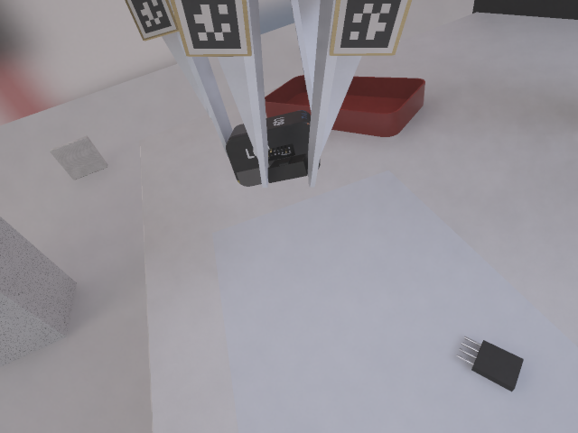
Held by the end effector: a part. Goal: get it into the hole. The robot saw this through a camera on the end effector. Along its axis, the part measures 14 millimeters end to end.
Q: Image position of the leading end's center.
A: (291,163)
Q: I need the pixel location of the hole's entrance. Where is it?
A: (278,153)
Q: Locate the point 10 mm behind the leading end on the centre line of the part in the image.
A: (287,169)
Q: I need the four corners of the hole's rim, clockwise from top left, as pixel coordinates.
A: (261,150), (292,143), (295,155), (264,162)
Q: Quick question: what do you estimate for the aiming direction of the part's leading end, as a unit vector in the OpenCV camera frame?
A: [0.21, -0.47, 0.86]
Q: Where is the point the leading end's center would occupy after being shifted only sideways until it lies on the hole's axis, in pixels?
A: (277,162)
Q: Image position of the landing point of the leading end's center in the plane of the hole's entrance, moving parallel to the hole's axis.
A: (291,153)
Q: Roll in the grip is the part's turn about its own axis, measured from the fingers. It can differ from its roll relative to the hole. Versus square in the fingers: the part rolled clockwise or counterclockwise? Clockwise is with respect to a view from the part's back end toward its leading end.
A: Counterclockwise
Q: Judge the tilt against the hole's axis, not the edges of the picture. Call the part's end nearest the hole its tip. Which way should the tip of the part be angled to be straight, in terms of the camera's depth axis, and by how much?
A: Toward the camera, 5°
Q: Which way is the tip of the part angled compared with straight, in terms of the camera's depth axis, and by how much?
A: Away from the camera, 5°
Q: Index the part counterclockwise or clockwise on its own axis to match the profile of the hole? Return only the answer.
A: Clockwise
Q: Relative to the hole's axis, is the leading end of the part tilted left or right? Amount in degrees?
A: Right, 11°
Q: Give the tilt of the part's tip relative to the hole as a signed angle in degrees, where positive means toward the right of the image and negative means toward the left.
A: +11°
